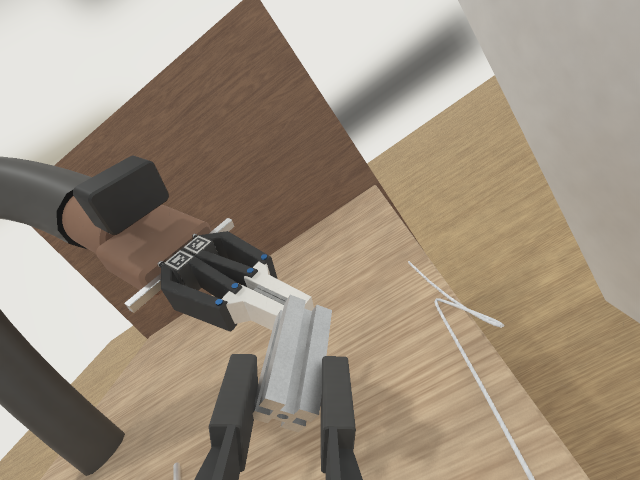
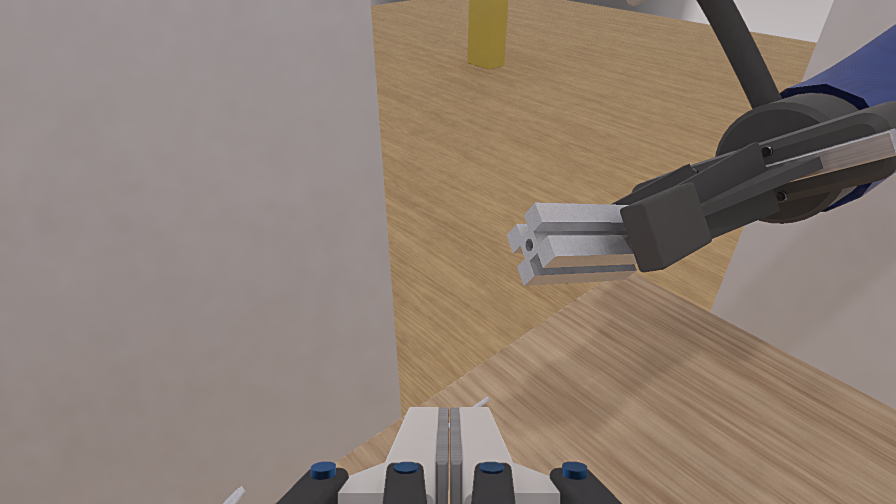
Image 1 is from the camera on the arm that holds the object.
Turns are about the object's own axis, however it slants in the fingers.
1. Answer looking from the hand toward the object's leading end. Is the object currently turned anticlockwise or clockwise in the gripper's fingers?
Clockwise
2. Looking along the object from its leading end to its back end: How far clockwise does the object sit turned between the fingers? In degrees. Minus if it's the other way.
-21
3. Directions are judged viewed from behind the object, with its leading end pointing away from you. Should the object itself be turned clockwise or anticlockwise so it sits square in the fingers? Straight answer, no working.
Anticlockwise
